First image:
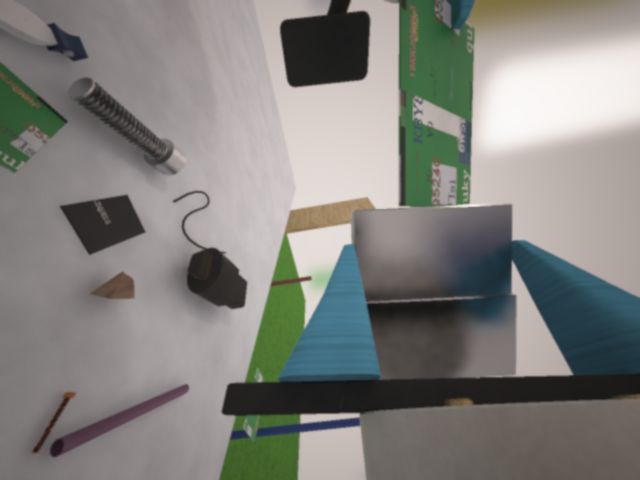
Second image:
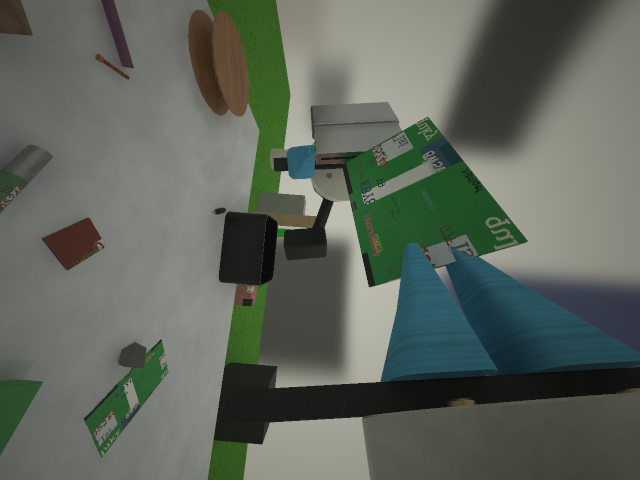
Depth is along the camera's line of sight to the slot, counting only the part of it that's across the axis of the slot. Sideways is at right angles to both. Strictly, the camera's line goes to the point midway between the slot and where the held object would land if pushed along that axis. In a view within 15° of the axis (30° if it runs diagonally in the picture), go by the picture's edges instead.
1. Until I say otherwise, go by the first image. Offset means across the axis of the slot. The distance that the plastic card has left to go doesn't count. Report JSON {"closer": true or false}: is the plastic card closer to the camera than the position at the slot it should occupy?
{"closer": false}

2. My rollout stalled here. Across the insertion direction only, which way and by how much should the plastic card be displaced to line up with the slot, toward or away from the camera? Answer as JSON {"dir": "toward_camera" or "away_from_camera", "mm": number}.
{"dir": "toward_camera", "mm": 12.5}

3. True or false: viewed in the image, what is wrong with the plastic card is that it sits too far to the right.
True

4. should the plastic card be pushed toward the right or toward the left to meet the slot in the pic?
toward the left

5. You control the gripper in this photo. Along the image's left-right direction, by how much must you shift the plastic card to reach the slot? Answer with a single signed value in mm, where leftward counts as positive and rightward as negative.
+4.2 mm
